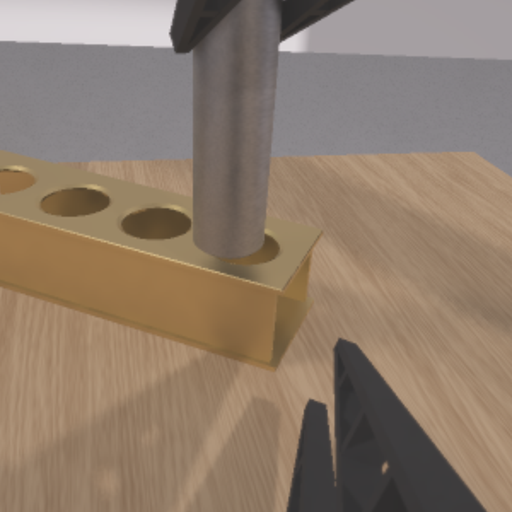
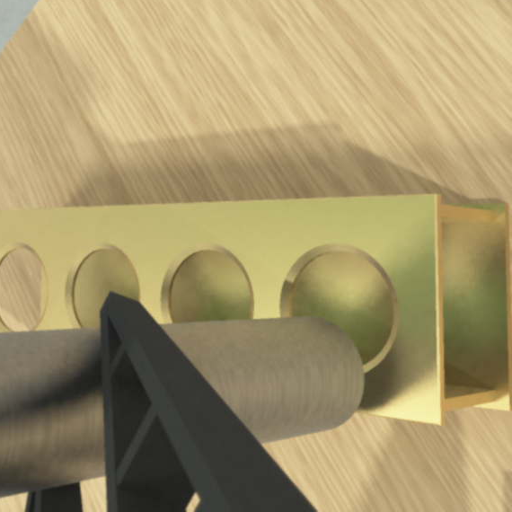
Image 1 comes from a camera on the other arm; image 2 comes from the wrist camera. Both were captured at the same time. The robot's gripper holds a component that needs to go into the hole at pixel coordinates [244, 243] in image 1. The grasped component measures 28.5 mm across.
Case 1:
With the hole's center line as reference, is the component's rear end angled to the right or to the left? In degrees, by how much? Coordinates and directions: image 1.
0 deg
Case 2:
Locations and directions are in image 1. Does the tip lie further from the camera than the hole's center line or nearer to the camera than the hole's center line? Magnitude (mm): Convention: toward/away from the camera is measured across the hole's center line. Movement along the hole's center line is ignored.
nearer, 14 mm
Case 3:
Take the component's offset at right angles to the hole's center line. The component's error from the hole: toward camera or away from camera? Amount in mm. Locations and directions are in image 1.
Toward camera, 14 mm.
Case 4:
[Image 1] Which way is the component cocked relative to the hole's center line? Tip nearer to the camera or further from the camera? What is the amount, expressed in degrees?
further, 1 deg
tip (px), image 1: (228, 242)
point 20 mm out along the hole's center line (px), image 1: (246, 202)
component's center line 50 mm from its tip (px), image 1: (233, 122)
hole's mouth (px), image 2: (336, 309)
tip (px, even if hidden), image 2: (316, 372)
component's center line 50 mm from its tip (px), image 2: (192, 388)
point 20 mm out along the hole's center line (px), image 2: (292, 311)
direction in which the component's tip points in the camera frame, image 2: [0.73, 0.08, 0.68]
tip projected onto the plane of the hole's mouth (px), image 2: (334, 370)
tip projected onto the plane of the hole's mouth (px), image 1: (227, 260)
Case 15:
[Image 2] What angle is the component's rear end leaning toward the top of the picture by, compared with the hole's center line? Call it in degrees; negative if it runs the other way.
0
